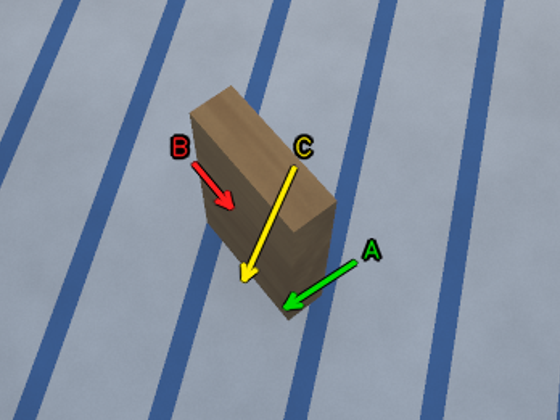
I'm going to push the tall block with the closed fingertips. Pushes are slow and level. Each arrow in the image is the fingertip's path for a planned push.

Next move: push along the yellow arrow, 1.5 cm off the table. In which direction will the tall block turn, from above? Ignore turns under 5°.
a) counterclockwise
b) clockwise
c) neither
a
